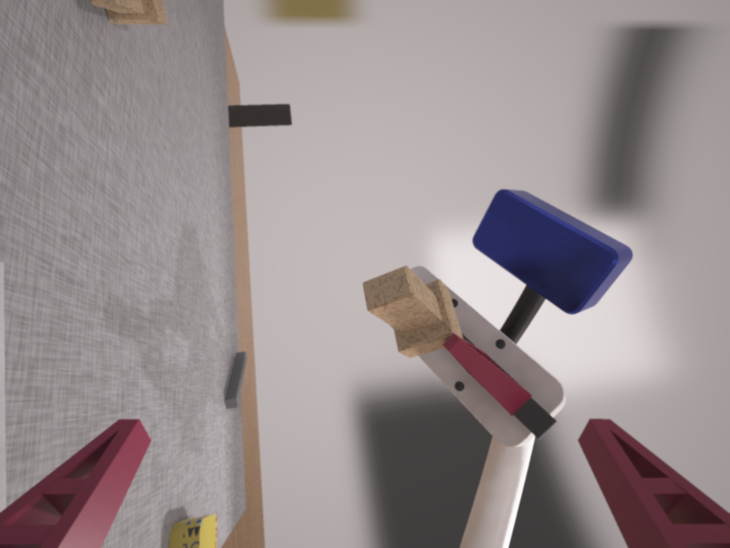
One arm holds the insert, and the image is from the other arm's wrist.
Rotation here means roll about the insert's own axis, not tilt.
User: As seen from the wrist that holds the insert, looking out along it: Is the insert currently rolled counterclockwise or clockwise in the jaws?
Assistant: Counterclockwise
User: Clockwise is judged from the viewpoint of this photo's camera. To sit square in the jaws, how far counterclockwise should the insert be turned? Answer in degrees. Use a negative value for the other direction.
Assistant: 30
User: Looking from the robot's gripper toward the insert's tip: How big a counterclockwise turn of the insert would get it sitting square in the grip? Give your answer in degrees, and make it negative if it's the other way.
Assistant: -30
